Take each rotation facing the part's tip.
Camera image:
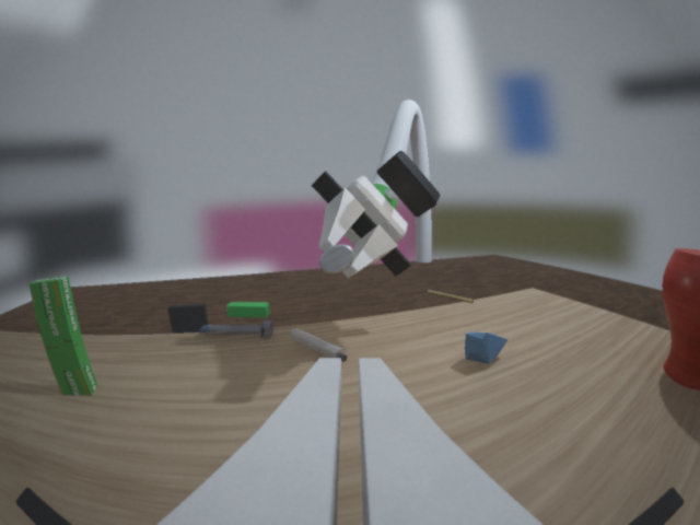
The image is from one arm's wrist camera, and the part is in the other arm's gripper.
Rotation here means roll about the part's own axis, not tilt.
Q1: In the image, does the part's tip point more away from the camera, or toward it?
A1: toward

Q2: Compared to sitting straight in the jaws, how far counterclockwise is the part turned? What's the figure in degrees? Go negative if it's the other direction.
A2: -15.4
